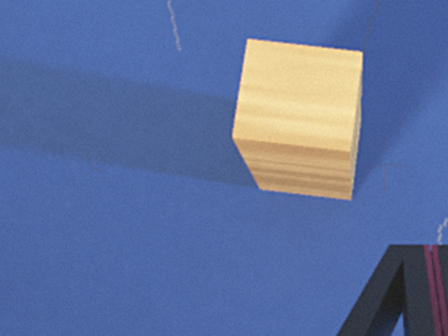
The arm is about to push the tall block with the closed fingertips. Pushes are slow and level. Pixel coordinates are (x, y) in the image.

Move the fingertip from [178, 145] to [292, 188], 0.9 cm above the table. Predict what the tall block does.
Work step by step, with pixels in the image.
In the image, it goes mostly right.
The center of mass is at [305, 128]. Projected to the push's height, it's at [309, 149].
The push's line passes below the center of mass.
Pushing right, below the center of mass, turns it counterclockwise.
Answer: It slides, and turns counterclockwise by about 50° (seen from above).
